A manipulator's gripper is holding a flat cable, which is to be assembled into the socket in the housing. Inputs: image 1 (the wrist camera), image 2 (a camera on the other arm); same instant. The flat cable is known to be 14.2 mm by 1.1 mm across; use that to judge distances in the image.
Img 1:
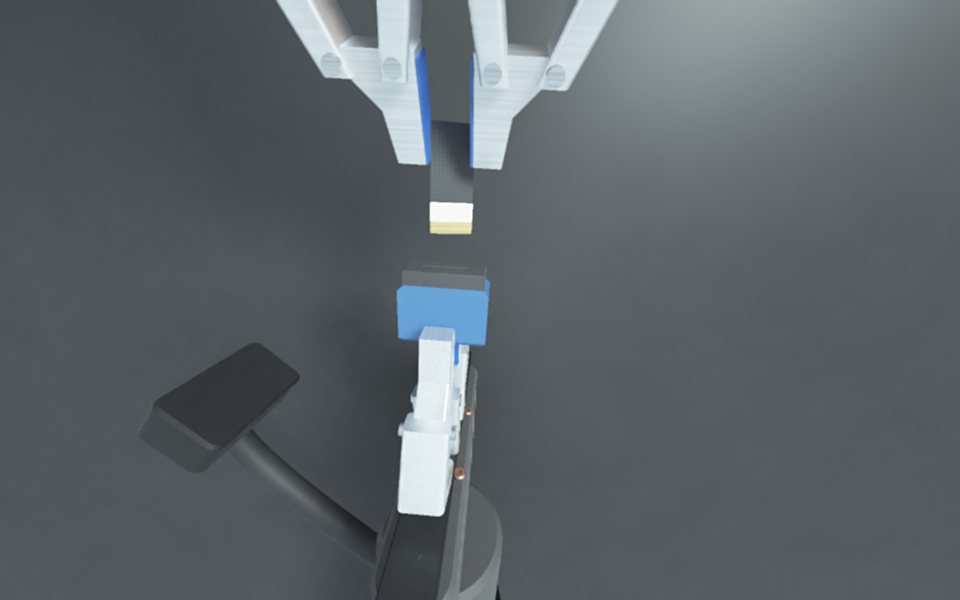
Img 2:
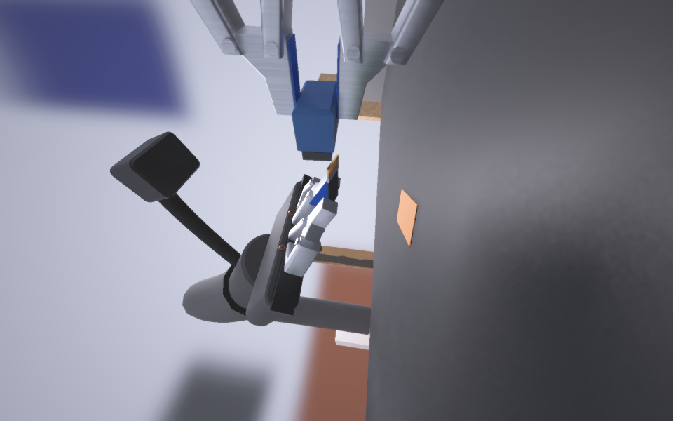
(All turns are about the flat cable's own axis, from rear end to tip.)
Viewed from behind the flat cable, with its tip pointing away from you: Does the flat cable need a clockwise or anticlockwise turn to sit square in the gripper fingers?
Clockwise
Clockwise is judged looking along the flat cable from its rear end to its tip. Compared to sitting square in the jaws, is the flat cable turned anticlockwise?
Yes
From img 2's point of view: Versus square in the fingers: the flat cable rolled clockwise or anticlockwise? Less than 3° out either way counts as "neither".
Clockwise
